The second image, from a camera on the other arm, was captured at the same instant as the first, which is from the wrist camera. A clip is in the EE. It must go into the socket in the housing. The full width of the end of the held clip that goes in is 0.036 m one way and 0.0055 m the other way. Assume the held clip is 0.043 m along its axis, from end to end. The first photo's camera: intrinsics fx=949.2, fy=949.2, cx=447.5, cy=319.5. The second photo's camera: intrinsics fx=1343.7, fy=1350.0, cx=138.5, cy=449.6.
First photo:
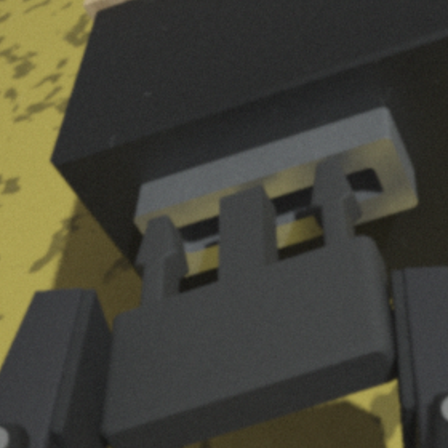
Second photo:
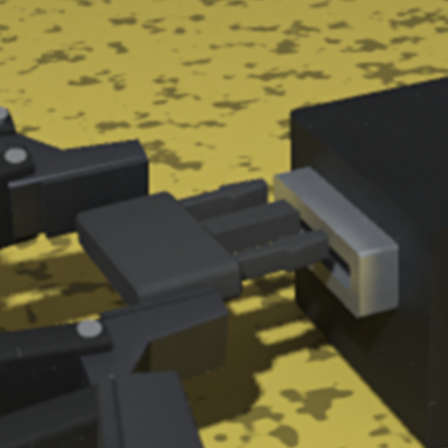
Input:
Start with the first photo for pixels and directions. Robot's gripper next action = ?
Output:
Tilt the clip's back end 3.2 deg left, pivoting on its leading end. Shift the clip 4.8 mm right and 4.6 mm to the far side. Then slide it straight in.
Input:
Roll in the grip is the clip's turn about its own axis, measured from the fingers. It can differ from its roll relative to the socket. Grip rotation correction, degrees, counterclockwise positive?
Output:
-16.3°
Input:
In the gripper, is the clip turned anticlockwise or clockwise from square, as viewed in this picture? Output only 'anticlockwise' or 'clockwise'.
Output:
anticlockwise
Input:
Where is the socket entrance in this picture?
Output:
x=277, y=211
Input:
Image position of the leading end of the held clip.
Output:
x=247, y=201
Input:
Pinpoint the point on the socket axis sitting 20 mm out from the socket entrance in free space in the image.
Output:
x=273, y=294
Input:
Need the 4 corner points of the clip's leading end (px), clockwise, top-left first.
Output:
x=146, y=220, x=336, y=157, x=348, y=183, x=163, y=244
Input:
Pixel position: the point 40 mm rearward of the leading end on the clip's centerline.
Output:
x=251, y=388
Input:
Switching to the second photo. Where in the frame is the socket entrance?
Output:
x=314, y=243
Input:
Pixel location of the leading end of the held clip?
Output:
x=293, y=216
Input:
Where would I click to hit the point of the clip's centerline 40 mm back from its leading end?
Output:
x=121, y=262
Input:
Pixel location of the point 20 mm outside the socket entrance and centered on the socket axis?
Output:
x=228, y=263
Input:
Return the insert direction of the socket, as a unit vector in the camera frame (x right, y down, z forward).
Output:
[0.95, -0.25, 0.20]
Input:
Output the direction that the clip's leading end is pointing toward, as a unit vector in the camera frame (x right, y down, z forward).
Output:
[0.93, -0.28, 0.24]
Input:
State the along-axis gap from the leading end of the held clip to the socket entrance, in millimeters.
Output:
3.7 mm
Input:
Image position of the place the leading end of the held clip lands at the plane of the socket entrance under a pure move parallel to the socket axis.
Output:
x=309, y=212
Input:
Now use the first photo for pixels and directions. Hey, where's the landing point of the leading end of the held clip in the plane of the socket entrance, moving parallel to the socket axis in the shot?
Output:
x=248, y=187
